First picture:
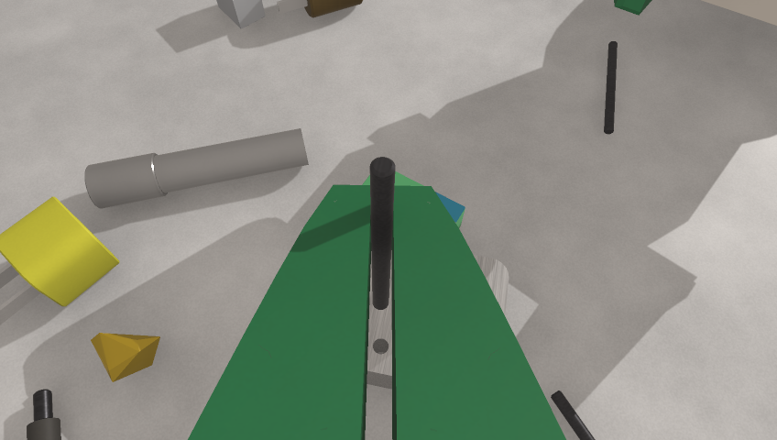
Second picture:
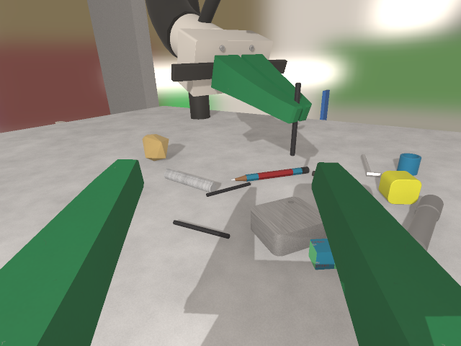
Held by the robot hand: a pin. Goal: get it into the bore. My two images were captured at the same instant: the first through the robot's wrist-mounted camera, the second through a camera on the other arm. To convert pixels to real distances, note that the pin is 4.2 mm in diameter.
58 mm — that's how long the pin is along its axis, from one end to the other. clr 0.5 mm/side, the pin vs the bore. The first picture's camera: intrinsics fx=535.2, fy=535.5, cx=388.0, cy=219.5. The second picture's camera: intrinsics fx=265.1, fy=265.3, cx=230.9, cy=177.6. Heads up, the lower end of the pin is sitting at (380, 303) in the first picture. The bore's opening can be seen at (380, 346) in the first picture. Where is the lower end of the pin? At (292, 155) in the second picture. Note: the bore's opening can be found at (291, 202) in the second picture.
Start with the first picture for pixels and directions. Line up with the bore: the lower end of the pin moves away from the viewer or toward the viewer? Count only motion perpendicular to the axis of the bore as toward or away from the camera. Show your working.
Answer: The first picture: bottom at (380, 303), bore at (380, 346)
The second picture: bottom at (292, 155), bore at (291, 202)
Let g be the gap along the axis, d the offset away from the first picture's camera, and s the offset to the right in the first picture
s ≈ 0.2 mm
In the first picture it looks 10.8 mm out along the axis: 0.28 g + 0.96 d = 10.8
In the second picture it looks 39.6 mm out along the axis: 0.88 g - 0.3 d - 0.36 s = 39.6
Solving: g = 44.5 mm, d = -1.7 mm
Answer: Away

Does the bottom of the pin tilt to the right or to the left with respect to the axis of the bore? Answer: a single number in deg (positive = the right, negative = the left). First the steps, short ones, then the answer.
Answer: Bottom at (380, 303)
50 mm back along its center line: (382, 193)
If it were straight, that would be at (378, 202)
The difference has a component of 3.8 px to the right
At about 5.66 px/mm, that's 3.8 / 5.66 = 0.7 mm
Its top leans asin(0.7 / 50) = 1° that way, so its bottom points to the left
Answer: -1

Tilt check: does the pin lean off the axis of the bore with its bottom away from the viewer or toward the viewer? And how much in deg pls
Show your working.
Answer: Bottom at (380, 303)
50 mm back along its center line: (382, 193)
If it were straight, that would be at (378, 202)
The difference has a component of 9.2 px away from the viewer
At about 4.83 px/mm, that's 9.2 / 4.83 = 1.9 mm
Its top leans asin(1.9 / 50) = 2° that way, so its bottom points toward the viewer
Answer: 2 degrees toward
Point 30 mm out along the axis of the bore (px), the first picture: (380, 316)
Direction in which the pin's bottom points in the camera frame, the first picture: [-0.02, 0.52, 0.85]
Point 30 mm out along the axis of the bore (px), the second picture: (292, 171)
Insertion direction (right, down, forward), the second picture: [0.03, 0.92, 0.39]
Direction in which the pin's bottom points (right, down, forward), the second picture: [0.02, 0.90, 0.43]
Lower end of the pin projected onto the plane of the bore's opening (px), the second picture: (289, 201)
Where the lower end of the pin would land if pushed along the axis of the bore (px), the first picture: (381, 350)
